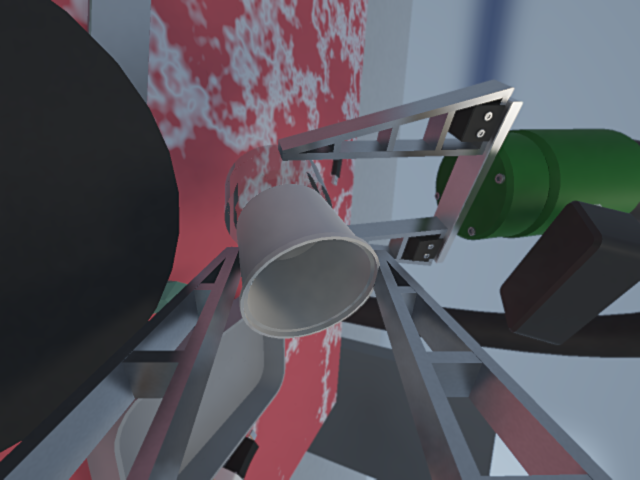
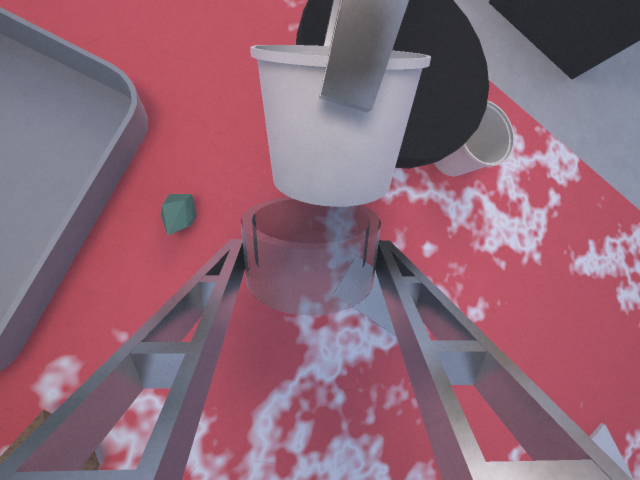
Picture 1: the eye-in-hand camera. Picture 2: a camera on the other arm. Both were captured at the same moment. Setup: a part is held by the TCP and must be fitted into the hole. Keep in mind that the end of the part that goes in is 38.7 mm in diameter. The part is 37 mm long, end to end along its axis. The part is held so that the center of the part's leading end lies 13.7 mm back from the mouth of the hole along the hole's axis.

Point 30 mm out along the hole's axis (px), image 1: (289, 265)
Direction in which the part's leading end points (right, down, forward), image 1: [-0.34, -0.63, 0.70]
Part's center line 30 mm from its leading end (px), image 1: (307, 277)
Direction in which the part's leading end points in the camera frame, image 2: [-0.04, 0.83, 0.56]
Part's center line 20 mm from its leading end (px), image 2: (335, 117)
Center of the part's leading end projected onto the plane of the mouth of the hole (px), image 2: (329, 217)
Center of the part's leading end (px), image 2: (331, 179)
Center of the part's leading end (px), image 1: (284, 225)
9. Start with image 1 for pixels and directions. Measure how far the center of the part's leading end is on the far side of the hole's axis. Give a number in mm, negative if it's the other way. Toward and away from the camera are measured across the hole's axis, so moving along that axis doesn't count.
-6.4
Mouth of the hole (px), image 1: (280, 218)
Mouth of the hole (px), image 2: (311, 217)
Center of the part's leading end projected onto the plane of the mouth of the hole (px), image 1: (280, 206)
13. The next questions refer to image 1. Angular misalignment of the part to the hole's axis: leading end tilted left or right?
Left
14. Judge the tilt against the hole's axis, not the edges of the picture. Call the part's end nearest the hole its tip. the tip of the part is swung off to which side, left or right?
left
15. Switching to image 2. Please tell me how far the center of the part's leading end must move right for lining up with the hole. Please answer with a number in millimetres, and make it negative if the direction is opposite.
-6.5
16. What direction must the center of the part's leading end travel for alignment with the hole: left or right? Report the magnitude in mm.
Left, 6.5 mm
